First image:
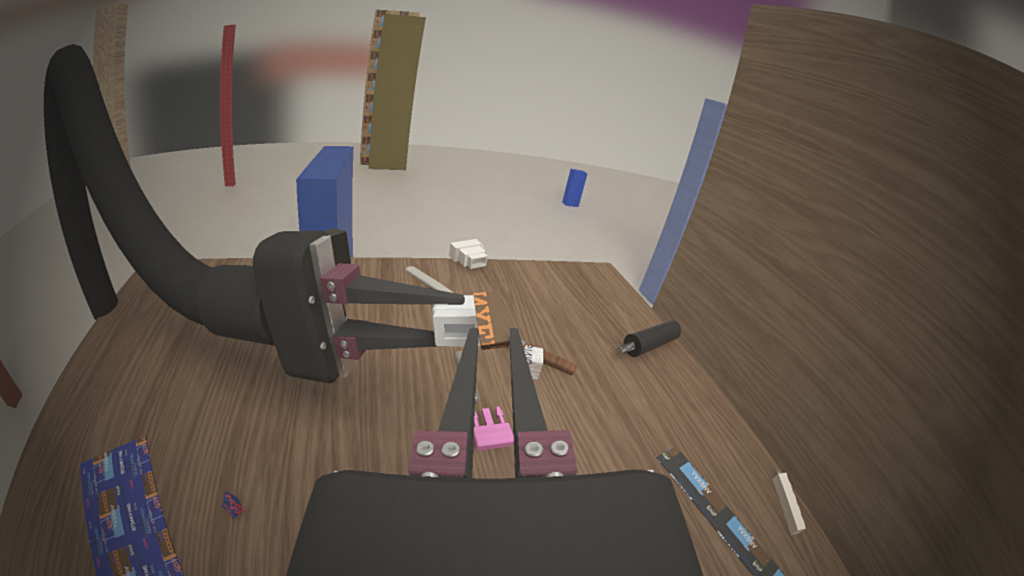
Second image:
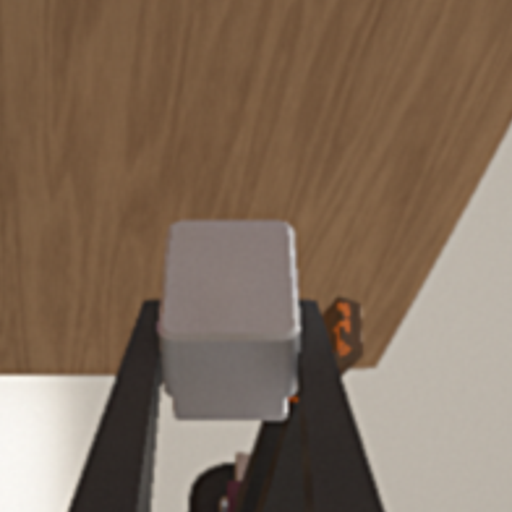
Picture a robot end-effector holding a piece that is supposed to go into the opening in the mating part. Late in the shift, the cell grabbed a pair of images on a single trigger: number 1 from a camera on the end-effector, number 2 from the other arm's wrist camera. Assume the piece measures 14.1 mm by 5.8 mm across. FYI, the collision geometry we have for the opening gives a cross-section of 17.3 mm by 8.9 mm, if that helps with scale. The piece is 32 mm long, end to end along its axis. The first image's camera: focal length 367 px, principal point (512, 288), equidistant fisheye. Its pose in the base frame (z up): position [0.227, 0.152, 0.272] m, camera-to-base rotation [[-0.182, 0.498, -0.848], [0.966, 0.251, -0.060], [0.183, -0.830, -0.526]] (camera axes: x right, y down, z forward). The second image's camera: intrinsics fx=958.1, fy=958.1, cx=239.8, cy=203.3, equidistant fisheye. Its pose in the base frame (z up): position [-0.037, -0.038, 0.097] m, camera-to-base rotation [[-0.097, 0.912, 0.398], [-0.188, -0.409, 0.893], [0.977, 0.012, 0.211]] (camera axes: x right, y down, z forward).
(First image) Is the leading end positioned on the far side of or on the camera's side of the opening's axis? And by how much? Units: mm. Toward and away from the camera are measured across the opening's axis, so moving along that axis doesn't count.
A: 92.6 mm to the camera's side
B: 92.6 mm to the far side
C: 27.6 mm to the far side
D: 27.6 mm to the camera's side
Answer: D
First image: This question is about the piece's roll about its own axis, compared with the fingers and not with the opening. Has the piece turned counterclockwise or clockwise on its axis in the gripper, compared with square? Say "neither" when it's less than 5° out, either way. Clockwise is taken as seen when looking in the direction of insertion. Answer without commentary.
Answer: neither
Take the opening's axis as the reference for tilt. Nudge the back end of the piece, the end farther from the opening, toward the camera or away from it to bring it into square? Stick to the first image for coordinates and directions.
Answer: Toward the camera
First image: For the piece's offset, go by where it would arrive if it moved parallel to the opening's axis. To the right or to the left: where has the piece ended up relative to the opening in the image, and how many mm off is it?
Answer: To the right, 13.3 mm
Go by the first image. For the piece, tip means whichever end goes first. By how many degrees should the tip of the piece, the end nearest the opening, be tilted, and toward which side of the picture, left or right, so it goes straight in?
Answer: 10.9° to the right
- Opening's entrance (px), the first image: (459, 331)
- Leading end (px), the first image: (486, 294)
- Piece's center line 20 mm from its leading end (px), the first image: (492, 326)
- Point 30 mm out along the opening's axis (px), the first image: (454, 362)
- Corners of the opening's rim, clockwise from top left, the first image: (443, 325), (473, 324), (474, 338), (444, 338)
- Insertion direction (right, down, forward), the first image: [-0.05, -0.42, 0.91]
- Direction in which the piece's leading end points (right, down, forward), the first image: [-0.17, -0.77, 0.61]
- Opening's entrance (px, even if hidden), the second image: (230, 365)
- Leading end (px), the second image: (351, 323)
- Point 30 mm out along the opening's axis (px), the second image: (231, 458)
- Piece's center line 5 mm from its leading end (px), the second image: (340, 336)
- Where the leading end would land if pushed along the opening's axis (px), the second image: (353, 307)
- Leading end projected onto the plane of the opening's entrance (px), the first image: (486, 291)
